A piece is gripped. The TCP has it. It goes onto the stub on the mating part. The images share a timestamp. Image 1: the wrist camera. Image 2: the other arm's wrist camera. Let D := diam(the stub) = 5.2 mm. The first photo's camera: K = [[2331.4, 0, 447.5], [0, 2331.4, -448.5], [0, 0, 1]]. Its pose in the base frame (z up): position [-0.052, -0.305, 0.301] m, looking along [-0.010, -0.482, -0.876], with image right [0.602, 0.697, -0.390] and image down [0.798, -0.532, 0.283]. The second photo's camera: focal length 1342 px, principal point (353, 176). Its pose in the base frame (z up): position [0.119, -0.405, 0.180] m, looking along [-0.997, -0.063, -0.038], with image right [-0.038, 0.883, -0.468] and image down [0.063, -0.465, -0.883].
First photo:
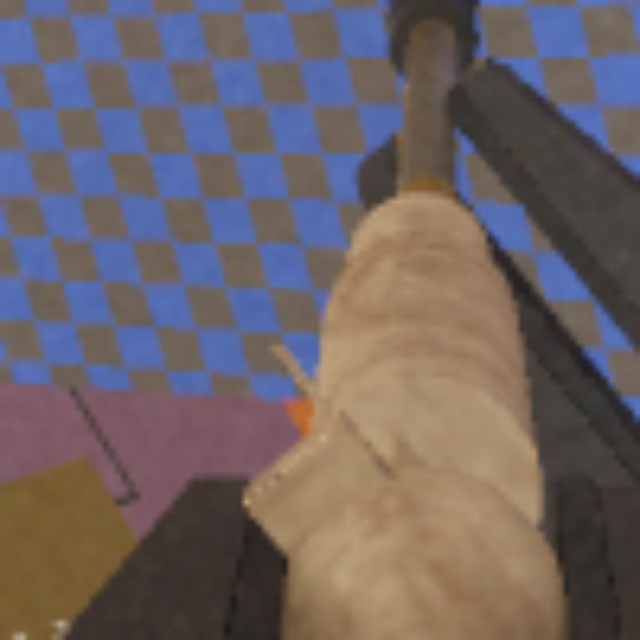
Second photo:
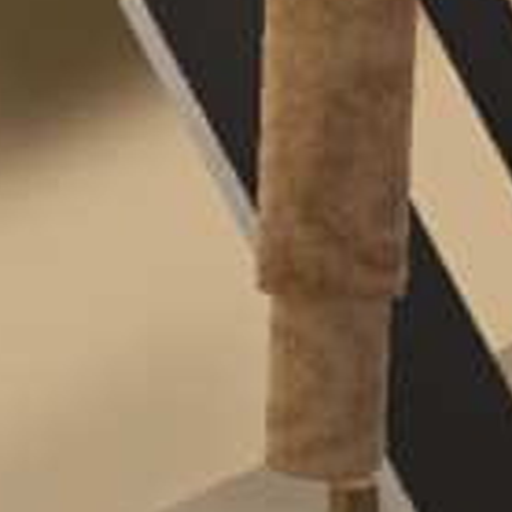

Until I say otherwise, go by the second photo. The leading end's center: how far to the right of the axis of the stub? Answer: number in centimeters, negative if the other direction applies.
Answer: -0.3
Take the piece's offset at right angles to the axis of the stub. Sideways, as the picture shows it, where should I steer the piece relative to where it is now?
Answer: Further right
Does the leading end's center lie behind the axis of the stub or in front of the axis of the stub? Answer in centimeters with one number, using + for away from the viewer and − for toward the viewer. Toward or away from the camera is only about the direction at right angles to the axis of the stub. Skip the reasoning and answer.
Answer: -0.3
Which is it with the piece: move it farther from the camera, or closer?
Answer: Move it farther from the camera, 3 mm.
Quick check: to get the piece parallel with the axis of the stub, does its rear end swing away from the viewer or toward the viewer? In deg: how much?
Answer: 1 degree toward
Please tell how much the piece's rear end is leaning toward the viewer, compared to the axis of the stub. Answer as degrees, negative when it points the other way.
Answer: -1
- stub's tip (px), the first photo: (427, 206)
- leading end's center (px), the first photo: (420, 263)
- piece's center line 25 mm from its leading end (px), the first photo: (421, 364)
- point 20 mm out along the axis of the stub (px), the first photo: (425, 288)
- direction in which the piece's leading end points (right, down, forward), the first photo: [-0.01, 0.02, 1.00]
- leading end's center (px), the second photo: (323, 463)
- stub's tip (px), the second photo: (353, 480)
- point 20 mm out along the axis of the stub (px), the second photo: (353, 281)
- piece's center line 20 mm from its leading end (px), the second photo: (331, 259)
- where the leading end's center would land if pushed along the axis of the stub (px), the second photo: (323, 489)
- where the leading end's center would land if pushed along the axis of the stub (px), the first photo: (420, 253)
